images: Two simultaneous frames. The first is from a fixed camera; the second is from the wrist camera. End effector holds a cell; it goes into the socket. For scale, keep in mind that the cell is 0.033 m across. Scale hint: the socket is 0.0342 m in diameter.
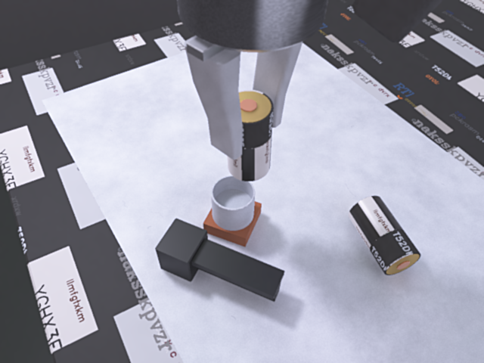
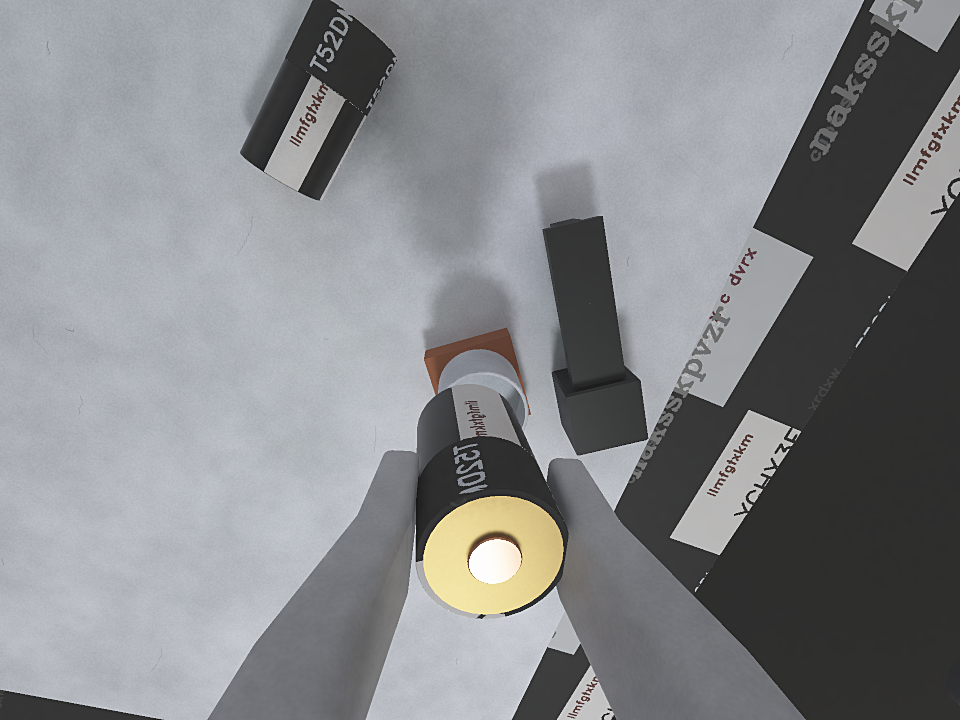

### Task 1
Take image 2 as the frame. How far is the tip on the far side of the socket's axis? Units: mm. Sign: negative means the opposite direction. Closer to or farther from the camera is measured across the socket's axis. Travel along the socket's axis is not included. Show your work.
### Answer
Image 2: tip at [467, 430], socket at [482, 414]
Image 1: tip at [248, 164], socket at [233, 191]
Let g be the gap along the axis, d the offset away from image 2's camera, and s the offset to the right in image 2
s ≈ -6.1 mm
In image 2 it looks 4.3 mm out along the axis: 0.41 g + 0.91 d + 0.03 s = 4.3
In image 1 it looks 20.9 mm out along the axis: 0.62 g + 0.42 d - 0.67 s = 20.9
Solving: g = 34.2 mm, d = -10.5 mm
Final answer: -10.5

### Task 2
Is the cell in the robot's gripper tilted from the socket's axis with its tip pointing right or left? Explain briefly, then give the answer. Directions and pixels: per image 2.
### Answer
Tip at [467, 430]
50 mm back along its center line: [487, 525]
If it were straight, that would be at [474, 525]
The difference has a component of 13.4 px right
At about 4.34 px/mm, that's 13.4 / 4.34 = 3.1 mm
Its tail end leans asin(3.1 / 50) = 4° that way, so its tip points left
Final answer: left

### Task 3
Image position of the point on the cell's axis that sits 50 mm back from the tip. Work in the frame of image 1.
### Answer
[248, 118]

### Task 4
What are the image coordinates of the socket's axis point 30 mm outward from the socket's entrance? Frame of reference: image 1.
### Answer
[233, 168]

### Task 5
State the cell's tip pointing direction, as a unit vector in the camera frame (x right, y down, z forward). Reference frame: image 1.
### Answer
[0.02, 0.60, 0.80]

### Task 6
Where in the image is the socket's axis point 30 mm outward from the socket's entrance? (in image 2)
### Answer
[488, 450]

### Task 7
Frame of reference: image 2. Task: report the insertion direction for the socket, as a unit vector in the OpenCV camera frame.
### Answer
[-0.05, -0.30, 0.95]

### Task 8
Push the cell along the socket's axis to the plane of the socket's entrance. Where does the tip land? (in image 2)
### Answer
[464, 392]

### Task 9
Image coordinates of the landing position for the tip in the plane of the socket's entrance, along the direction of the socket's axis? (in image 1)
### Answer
[247, 192]

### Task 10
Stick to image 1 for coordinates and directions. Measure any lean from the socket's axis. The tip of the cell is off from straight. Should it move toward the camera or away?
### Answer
toward

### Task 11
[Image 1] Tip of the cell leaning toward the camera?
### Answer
No

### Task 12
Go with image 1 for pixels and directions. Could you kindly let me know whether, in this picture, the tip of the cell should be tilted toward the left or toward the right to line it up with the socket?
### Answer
The tip should be tilted toward the left.

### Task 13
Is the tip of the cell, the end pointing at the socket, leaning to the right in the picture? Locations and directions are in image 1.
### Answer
Yes
